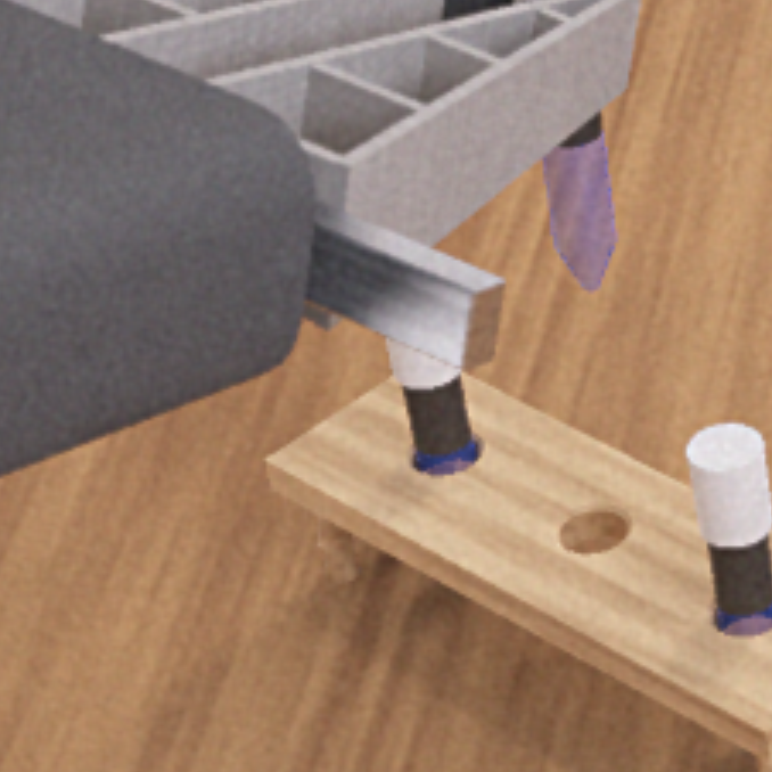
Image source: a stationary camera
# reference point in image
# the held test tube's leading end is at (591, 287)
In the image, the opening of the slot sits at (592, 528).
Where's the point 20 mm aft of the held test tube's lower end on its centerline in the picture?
(575, 168)

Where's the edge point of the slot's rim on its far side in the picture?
(589, 507)

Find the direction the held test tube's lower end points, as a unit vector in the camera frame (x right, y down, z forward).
[0.00, 0.81, 0.59]

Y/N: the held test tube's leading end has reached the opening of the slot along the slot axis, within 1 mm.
no

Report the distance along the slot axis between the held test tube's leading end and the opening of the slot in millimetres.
41.9 mm

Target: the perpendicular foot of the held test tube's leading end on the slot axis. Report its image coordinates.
(552, 299)

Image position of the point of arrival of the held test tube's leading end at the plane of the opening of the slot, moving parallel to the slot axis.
(629, 516)

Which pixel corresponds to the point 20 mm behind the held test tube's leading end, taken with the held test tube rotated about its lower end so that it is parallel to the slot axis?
(571, 170)

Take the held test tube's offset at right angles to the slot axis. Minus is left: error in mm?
5.6 mm

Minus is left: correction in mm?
-5.6 mm

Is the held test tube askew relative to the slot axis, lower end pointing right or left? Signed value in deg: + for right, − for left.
-1.8

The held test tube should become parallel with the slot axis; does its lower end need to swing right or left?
right

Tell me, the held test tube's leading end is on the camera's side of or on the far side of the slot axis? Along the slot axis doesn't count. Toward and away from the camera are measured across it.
far side

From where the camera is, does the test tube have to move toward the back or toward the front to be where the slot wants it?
front
